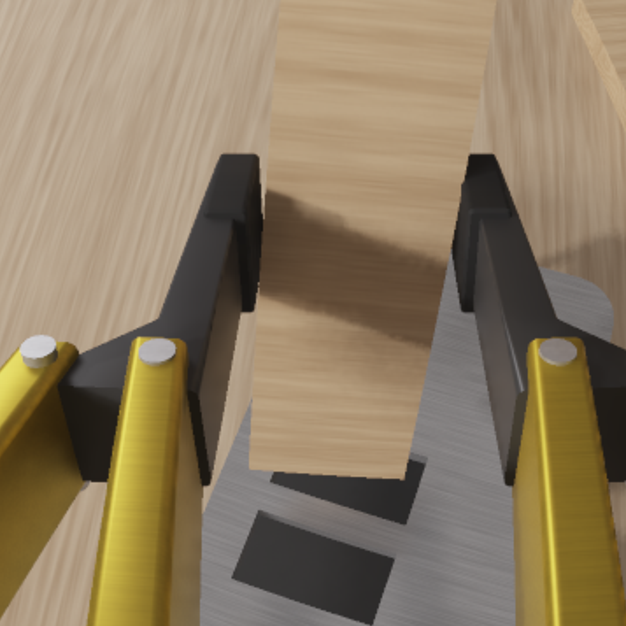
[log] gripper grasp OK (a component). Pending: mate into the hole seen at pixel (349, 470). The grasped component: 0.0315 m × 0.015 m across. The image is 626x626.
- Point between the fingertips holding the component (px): (357, 202)
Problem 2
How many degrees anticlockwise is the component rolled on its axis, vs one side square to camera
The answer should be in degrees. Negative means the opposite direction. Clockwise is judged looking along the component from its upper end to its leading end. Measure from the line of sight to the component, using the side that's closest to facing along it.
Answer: 5
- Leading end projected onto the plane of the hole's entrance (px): (330, 503)
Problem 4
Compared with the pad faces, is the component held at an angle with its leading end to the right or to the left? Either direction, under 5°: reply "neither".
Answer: Left
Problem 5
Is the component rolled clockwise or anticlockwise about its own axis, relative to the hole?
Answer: Anticlockwise
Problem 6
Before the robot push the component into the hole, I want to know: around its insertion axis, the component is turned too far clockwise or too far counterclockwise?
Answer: Too far counterclockwise
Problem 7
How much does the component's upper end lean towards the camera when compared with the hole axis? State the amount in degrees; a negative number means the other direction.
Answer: -24
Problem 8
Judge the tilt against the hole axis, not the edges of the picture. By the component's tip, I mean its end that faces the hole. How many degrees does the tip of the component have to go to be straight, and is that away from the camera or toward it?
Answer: 24°, away from the camera
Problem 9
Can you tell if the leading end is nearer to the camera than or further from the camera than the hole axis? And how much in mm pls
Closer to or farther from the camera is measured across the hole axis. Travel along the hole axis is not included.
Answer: 9 mm nearer
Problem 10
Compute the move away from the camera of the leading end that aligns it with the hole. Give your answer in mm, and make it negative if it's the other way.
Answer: 9
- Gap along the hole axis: 37 mm
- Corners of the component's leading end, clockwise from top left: (258, 427), (393, 436), (396, 478), (254, 469)
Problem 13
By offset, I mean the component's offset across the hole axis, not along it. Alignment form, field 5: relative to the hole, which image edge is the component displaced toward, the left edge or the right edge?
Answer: Left edge
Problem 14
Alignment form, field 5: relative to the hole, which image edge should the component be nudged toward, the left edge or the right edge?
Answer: Right edge
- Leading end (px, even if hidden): (326, 452)
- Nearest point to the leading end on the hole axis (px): (347, 414)
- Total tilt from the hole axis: 25°
